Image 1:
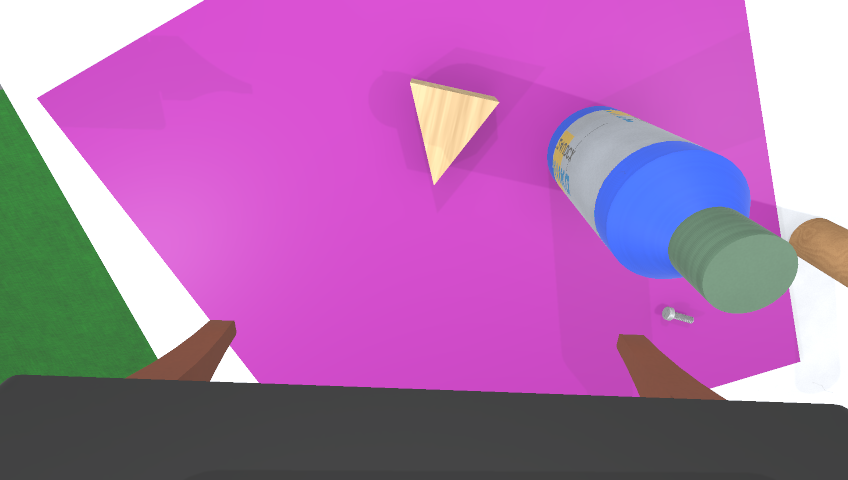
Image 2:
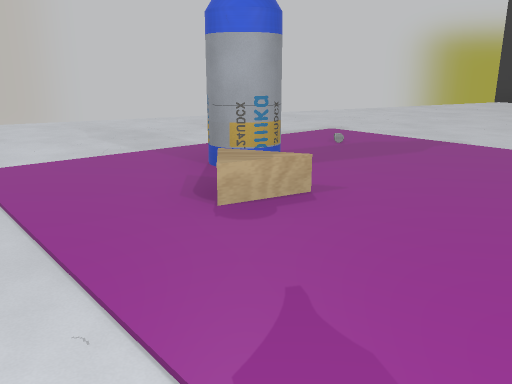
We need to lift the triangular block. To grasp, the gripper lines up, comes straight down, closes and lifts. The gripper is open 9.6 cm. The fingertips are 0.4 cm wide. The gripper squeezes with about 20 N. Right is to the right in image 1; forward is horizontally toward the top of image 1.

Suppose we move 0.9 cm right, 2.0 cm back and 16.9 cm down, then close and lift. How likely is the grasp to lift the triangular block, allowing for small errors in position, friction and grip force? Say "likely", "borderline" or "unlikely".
unlikely

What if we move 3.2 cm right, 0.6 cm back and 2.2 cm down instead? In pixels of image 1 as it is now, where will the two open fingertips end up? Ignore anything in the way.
(372, 301) and (694, 312)

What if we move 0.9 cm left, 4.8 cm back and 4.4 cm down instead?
(279, 361) and (528, 370)
